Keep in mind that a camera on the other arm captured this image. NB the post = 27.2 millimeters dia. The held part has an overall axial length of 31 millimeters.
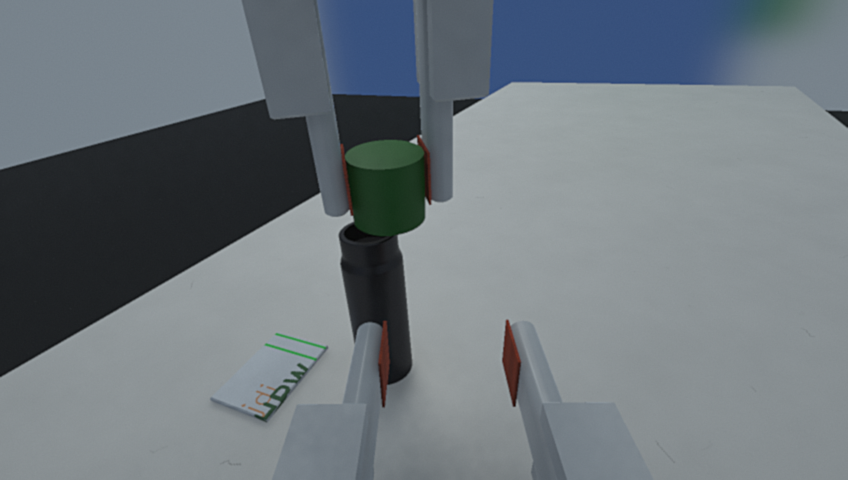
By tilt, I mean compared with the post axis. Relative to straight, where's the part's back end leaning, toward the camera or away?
It's leaning toward the camera.
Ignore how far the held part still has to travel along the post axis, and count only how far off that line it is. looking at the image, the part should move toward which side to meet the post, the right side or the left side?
the left side
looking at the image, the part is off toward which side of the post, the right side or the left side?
the right side
